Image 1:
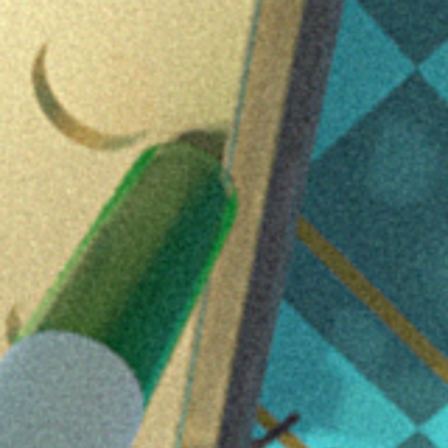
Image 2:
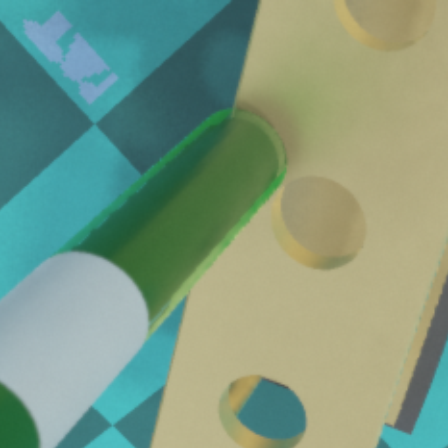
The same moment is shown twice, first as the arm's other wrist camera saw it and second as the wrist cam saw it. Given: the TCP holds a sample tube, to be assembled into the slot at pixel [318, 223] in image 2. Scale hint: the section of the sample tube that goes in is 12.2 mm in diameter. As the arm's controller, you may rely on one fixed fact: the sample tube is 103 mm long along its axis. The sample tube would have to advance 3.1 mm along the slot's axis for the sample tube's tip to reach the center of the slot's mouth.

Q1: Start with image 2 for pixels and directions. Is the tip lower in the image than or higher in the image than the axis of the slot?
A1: Higher

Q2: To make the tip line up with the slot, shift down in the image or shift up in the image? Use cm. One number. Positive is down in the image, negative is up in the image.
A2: 1.03

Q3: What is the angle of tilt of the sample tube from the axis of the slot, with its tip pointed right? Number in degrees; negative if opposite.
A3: 2

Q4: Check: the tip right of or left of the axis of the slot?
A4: Left

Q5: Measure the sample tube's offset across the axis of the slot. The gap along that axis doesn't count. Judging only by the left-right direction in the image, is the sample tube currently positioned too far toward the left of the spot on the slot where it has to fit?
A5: Yes

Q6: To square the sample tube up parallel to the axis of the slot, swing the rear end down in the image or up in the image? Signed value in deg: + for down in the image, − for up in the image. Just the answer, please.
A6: -1

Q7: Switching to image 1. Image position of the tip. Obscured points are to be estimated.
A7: (184, 193)

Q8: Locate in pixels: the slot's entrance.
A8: (94, 91)

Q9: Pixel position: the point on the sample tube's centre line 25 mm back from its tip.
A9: (135, 280)

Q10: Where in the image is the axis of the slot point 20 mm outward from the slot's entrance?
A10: (42, 157)

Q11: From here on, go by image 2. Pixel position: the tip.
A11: (243, 153)

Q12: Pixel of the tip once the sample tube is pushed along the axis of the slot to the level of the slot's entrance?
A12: (250, 146)

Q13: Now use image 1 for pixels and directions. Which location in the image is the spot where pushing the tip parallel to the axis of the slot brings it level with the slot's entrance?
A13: (190, 182)

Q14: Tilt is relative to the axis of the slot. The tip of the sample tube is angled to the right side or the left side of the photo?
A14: It is angled to the left side.

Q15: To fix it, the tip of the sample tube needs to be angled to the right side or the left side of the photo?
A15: It needs to be angled to the right side.

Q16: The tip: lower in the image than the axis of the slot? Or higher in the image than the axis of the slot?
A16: Lower

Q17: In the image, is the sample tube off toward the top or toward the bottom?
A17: Bottom
